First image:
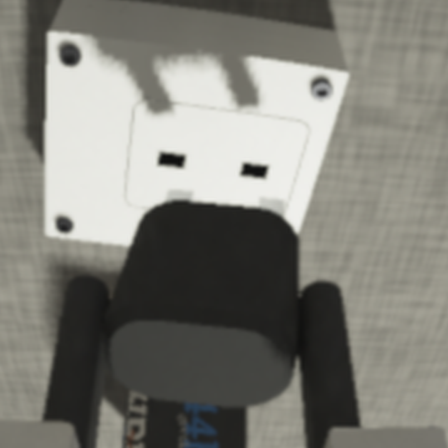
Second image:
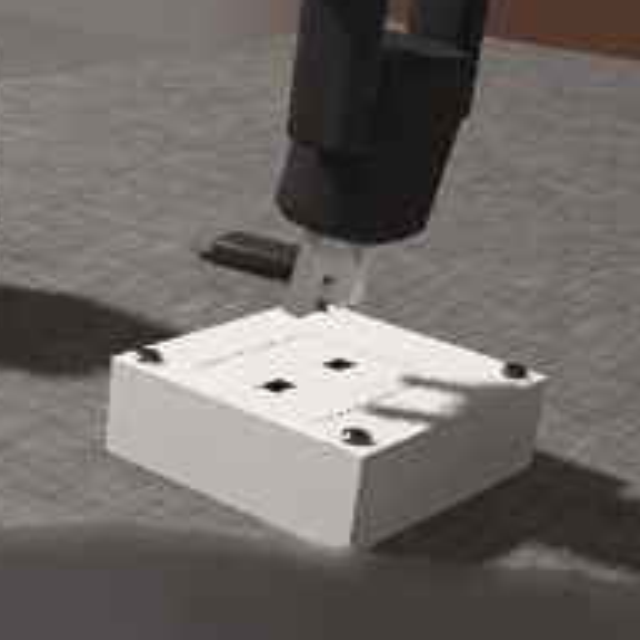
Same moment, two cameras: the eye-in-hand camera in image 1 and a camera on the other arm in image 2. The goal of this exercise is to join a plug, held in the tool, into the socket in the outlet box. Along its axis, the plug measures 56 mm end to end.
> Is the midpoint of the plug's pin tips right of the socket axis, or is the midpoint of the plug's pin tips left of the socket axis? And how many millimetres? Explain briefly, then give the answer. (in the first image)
Tip at (226, 199), socket at (213, 165)
Gap along the axis ≈ 16.2 mm
Pushed straight in, it lands at (225, 158)
Its miss has a component of 12.6 px right
Scale that way ≈ 3.83 px/mm
Offset = 12.6 / 3.83 = 3.3 mm
=> right, 3.3 mm
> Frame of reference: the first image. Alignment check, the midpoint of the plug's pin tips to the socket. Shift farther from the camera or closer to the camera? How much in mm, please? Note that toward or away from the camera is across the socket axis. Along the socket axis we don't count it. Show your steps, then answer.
The first image: tip at (226, 199), socket at (213, 165)
The second image: tip at (321, 309), socket at (309, 374)
Let g be the gap along the axis, d the offset away from the first image's camera, and s the offset to the right in the first image
s ≈ 3.3 mm
In the first image it looks 8.2 mm out along the axis: 0.62 g + 0.79 d - 0.01 s = 8.2
In the second image it looks 13.9 mm out along the axis: 0.94 g + 0.14 d - 0.31 s = 13.9
Solving: g = 16.2 mm, d = -2.3 mm
=> farther, 2.3 mm
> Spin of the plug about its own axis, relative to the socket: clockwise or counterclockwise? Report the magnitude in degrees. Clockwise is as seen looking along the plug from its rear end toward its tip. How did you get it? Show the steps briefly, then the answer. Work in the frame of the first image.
Across its tip, its midline runs from (168, 194) to (284, 204)
Matched to the socket, that would run from (169, 187) to (283, 211)
So it's rolled about 8° counterclockwise
=> counterclockwise, 8°
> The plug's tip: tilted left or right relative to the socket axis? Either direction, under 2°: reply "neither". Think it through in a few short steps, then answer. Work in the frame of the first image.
Tip at (226, 199)
50 mm back along its center line: (199, 344)
If it were straight, that would be at (227, 368)
The difference has a component of 27.4 px left
At about 5.22 px/mm, that's 27.4 / 5.22 = 5.2 mm
Its rear end leans asin(5.2 / 50) = 6° that way, so its tip points right
=> right
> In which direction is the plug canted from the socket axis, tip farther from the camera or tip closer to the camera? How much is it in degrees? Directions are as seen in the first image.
farther, 8°
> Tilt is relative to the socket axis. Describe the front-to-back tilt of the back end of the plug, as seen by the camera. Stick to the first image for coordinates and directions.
Leaning toward the camera
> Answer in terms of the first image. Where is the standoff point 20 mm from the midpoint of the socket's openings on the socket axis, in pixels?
(212, 216)
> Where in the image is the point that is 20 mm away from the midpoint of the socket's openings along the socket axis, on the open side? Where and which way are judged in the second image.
(321, 285)
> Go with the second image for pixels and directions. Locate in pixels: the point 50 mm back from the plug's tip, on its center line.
(395, 70)
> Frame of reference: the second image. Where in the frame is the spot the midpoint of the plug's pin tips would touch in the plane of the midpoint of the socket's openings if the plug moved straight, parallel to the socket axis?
(311, 381)
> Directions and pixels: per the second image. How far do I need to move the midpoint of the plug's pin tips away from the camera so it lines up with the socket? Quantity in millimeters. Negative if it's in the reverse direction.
3.9
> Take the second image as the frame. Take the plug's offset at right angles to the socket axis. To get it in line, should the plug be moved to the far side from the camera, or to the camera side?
To the far side from the camera, 3.9 mm.
